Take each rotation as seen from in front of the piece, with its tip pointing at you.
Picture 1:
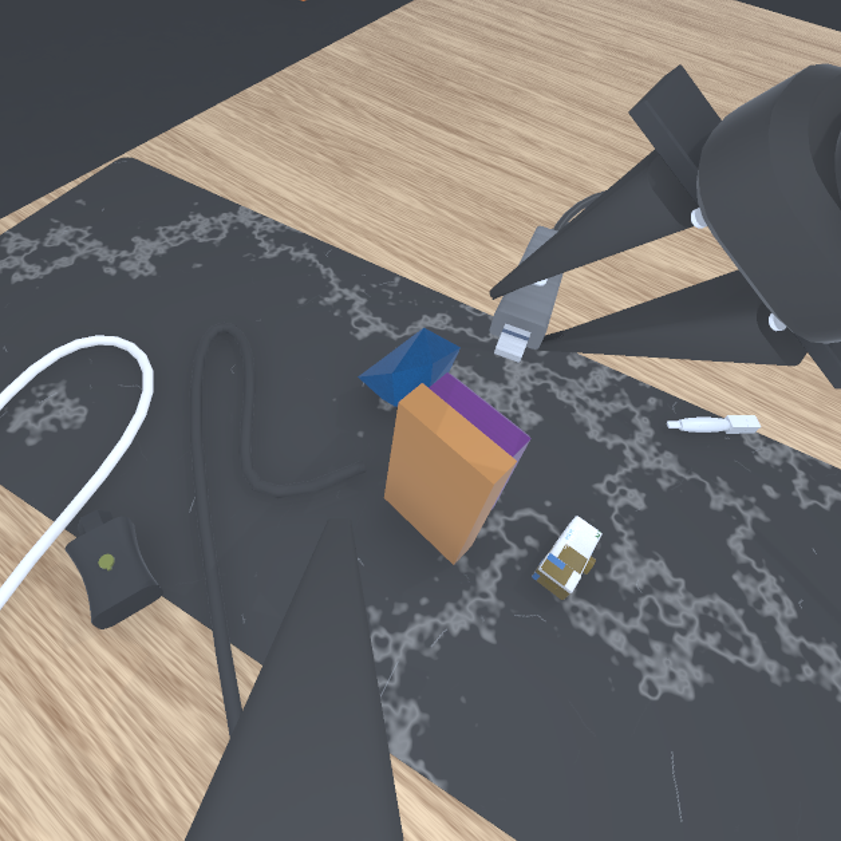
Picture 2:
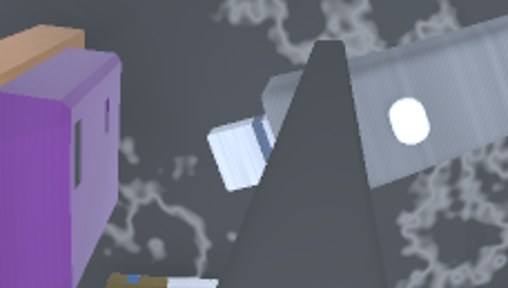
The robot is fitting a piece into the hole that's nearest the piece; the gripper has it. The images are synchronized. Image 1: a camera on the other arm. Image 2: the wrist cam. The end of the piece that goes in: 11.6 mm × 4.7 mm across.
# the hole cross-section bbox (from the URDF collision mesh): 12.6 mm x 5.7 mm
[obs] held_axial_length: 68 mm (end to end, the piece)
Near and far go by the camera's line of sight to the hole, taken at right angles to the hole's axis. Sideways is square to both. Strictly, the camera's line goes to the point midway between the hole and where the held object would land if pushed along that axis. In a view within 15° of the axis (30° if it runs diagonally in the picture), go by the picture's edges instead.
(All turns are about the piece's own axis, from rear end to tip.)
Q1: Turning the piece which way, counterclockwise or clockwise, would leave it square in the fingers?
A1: Clockwise
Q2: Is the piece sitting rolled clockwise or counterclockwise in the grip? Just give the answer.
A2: Counterclockwise
